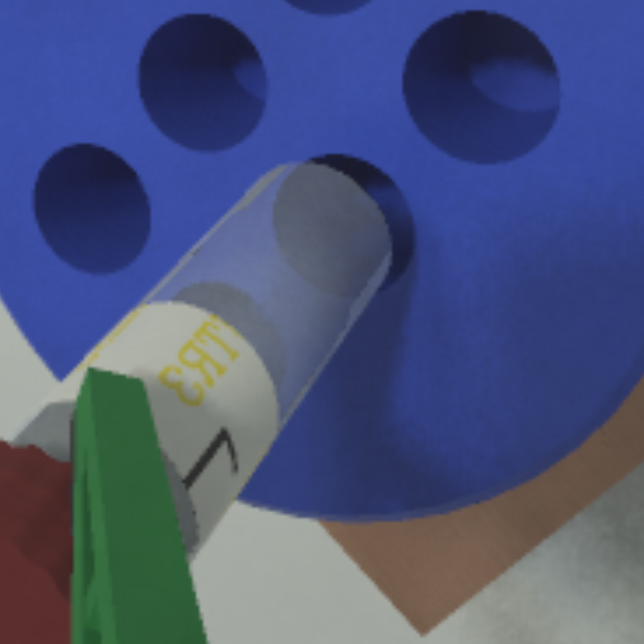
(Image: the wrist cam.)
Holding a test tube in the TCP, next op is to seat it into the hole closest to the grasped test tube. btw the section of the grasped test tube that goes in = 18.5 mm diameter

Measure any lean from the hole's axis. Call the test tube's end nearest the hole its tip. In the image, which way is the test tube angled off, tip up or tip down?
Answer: Tip up
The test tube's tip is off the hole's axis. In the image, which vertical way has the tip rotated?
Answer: Up
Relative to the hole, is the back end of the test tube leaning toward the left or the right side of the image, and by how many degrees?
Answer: Toward the left side, 2.7 degrees
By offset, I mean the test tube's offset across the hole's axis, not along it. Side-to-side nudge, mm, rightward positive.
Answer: -1.5 mm
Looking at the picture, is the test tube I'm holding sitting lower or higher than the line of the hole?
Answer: higher
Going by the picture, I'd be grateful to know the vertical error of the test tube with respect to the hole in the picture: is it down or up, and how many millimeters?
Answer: Up, 3.8 mm
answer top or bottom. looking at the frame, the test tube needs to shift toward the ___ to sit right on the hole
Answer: bottom
